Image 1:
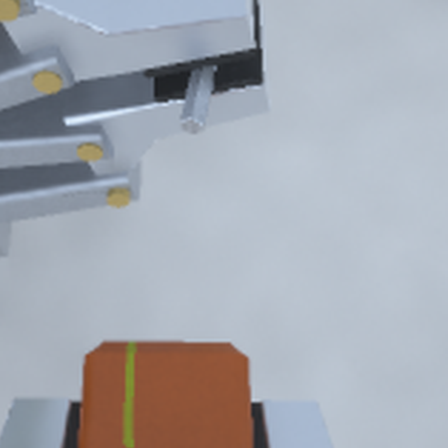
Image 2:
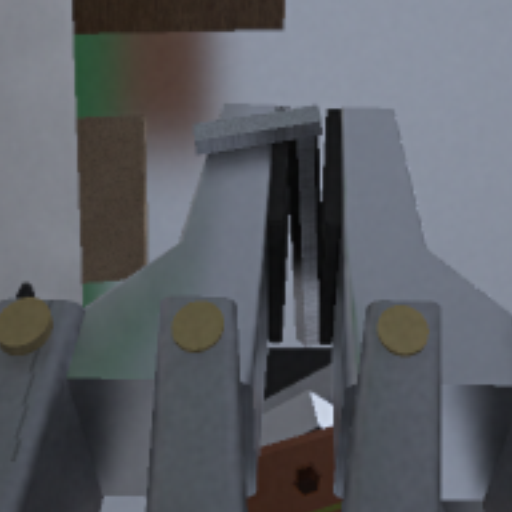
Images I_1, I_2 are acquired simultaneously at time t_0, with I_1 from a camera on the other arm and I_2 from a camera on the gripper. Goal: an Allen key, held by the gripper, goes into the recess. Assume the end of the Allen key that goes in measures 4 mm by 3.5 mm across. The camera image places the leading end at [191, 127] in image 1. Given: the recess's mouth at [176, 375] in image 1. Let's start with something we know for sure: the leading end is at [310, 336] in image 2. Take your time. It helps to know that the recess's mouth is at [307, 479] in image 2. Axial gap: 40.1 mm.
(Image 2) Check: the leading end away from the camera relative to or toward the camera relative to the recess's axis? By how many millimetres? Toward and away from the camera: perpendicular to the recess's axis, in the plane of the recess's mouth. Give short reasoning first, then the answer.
Image 2: leading end at [310, 336], recess at [307, 479]
Image 1: leading end at [191, 127], recess at [176, 375]
Let g be the gap along the axis, d the offset away from image 2's camera, and s the offset to the right in image 2
s ≈ -0.7 mm
In image 2 it looks 16.6 mm out along the axis: 0.37 g + 0.93 d + 0.01 s = 16.6
In image 1 it looks 37.3 mm out along the axis: 0.93 g + 0.11 d + 0.35 s = 37.3
Solving: g = 40.1 mm, d = 1.9 mm
Answer: Away, 1.9 mm
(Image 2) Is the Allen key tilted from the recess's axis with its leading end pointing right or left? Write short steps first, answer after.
Leading end at [310, 336]
30 mm back along its center line: [303, 164]
If it were straight, that would be at [317, 194]
The difference has a component of 15.4 px left
At about 8.35 px/mm, that's 15.4 / 8.35 = 1.8 mm
Its back end leans asin(1.8 / 30) = 3° that way, so its leading end points right
Answer: Right
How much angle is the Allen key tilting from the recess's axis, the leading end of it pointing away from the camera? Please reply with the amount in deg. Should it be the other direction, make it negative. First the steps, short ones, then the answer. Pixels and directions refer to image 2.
If it were straight, the Allen key would be seen about 30° from end-on
It's seen about 40° from end-on
Its back end leans 40 - 30 = 10° away from the camera, so its leading end points toward the camera
Answer: -10
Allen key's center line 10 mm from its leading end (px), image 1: [202, 78]
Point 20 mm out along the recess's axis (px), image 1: [177, 240]
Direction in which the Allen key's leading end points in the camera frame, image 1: [-0.18, 0.86, -0.47]
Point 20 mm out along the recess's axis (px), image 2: [310, 421]
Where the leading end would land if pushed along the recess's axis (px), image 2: [303, 466]
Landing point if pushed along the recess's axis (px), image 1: [193, 375]
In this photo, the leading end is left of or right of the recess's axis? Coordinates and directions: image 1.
Right
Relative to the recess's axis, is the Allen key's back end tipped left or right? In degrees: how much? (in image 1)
Right, 10°
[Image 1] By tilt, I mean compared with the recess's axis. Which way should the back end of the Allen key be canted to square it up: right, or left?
It should be canted left.
